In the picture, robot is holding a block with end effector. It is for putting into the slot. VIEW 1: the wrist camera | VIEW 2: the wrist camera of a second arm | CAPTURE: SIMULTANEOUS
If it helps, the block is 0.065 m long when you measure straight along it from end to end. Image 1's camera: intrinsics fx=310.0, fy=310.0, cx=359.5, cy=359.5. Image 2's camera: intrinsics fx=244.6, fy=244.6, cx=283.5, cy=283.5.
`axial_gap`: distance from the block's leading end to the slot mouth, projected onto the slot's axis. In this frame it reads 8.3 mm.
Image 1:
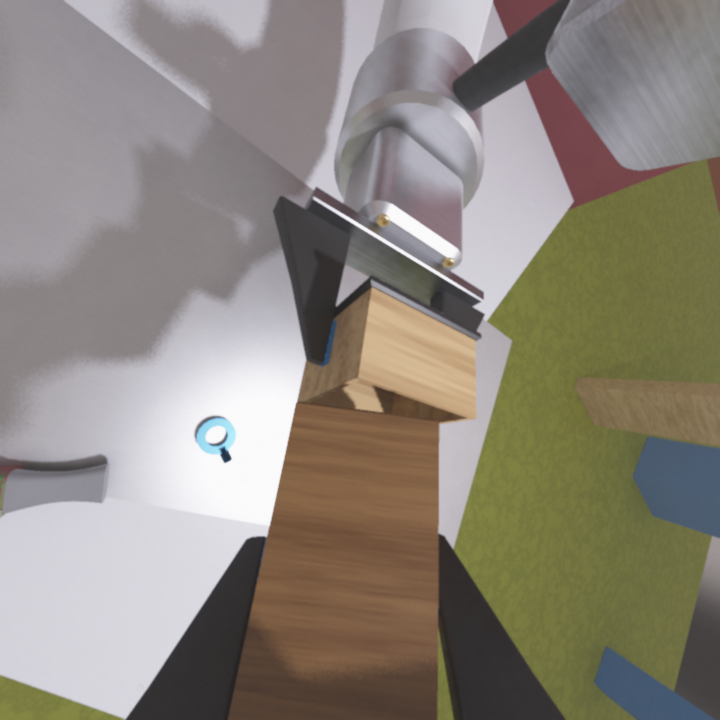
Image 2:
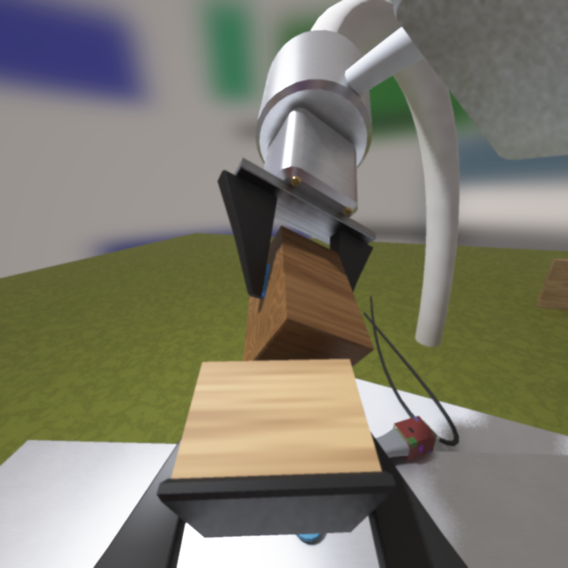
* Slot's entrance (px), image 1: [379, 411]
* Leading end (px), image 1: [362, 425]
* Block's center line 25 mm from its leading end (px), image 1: [351, 519]
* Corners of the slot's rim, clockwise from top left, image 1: [301, 405], [360, 380], [468, 418], [390, 430]
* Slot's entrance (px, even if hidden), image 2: [277, 397]
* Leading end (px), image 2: [305, 364]
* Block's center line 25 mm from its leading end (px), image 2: [299, 314]
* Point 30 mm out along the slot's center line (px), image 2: [276, 333]
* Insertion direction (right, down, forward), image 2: [0.03, 0.61, -0.79]
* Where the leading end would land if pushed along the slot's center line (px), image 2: [307, 385]
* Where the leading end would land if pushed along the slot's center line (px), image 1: [366, 399]
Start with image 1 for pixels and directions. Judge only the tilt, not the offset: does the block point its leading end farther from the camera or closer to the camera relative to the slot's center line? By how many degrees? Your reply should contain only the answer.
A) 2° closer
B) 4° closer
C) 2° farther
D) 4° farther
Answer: C
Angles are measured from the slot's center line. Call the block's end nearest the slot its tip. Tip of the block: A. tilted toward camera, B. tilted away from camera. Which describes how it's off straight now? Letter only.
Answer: B
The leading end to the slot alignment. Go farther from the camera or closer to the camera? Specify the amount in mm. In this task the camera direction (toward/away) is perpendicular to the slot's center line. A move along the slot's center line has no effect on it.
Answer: 12 mm farther
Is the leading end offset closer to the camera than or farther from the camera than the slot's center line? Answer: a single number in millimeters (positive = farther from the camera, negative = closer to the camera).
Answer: -12
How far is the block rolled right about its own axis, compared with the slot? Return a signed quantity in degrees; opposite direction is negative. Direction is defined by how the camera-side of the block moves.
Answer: -28
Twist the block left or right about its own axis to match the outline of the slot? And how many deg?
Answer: 28° right
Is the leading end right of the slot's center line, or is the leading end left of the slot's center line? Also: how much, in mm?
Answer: 5 mm left
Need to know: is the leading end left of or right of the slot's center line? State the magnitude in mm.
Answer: 5 mm left
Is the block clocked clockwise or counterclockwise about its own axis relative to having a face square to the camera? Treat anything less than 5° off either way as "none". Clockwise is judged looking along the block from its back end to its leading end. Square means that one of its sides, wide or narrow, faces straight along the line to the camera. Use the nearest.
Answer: none
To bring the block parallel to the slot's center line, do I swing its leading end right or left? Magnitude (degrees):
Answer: 1° right
